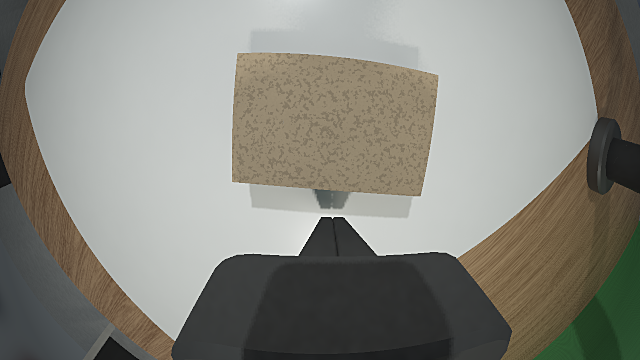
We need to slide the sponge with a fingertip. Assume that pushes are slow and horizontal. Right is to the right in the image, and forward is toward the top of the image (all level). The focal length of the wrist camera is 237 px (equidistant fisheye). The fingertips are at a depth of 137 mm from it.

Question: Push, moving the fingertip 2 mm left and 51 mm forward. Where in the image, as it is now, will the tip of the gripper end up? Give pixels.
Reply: (329, 132)

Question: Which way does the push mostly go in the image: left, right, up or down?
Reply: up

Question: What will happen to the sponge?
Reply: It slides along with almost no turn.

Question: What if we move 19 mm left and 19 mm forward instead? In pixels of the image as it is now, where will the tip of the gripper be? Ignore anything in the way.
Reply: (298, 190)

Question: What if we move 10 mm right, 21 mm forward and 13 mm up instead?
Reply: (353, 195)

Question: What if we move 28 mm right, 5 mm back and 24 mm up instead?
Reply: (388, 249)
